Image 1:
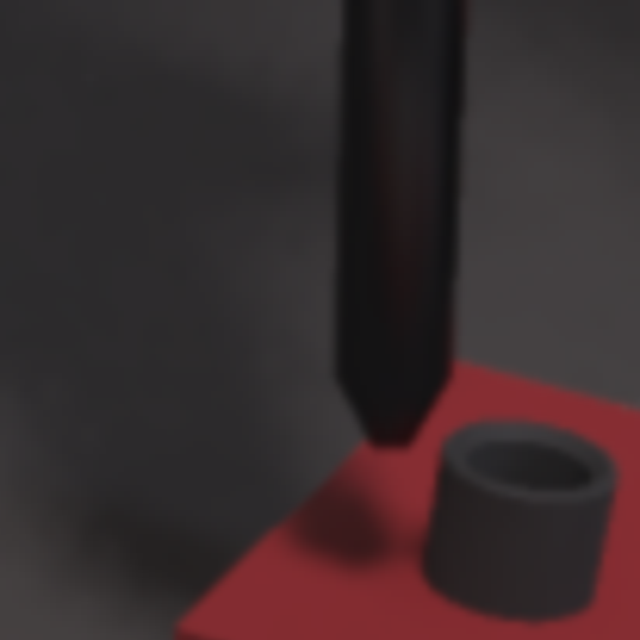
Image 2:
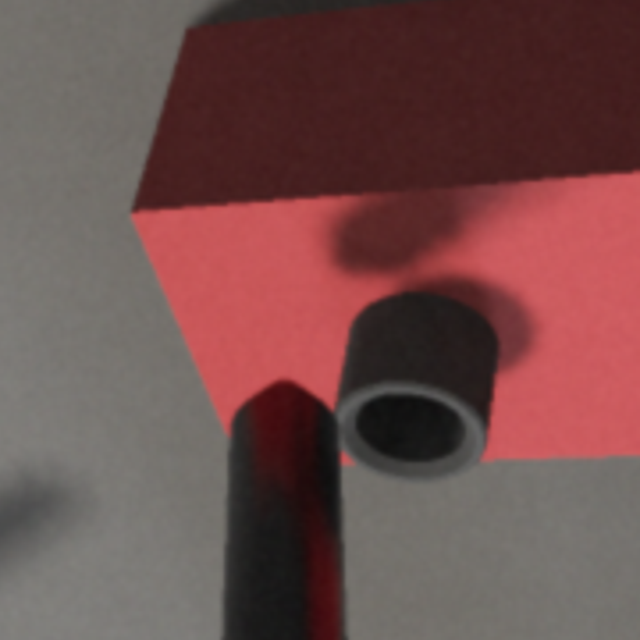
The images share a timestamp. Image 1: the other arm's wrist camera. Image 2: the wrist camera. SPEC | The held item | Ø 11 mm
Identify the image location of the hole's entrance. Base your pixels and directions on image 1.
(530, 456)
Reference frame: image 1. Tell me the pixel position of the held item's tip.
(390, 447)
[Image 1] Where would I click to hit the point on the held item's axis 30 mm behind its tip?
(401, 106)
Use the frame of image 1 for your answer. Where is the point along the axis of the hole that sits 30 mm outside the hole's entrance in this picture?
(588, 144)
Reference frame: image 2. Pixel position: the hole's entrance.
(408, 436)
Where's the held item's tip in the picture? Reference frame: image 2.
(284, 393)
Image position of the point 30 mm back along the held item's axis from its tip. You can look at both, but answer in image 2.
(284, 592)
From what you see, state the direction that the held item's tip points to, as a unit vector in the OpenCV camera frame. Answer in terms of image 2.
[0.00, -0.67, 0.74]
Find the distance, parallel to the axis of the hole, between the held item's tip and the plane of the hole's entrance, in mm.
2.1 mm
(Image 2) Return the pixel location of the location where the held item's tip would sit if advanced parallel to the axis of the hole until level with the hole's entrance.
(287, 377)
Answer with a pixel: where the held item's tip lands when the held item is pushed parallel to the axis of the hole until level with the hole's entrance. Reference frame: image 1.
(387, 468)
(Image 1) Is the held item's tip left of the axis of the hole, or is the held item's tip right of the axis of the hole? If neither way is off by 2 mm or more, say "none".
Left
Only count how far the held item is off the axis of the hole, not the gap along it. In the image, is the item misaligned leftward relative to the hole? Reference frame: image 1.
Yes
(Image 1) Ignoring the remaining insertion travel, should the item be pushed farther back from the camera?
Yes.
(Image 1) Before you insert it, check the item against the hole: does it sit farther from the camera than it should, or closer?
Closer
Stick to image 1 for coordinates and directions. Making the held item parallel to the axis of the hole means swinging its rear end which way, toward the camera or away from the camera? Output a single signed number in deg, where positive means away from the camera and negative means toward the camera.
-15.1
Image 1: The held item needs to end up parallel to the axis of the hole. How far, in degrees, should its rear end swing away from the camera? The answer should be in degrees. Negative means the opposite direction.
-15.1
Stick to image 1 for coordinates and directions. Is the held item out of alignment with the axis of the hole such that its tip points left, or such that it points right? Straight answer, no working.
Right
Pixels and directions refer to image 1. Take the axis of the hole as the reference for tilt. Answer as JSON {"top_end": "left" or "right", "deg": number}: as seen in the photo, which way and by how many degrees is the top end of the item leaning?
{"top_end": "left", "deg": 7.4}
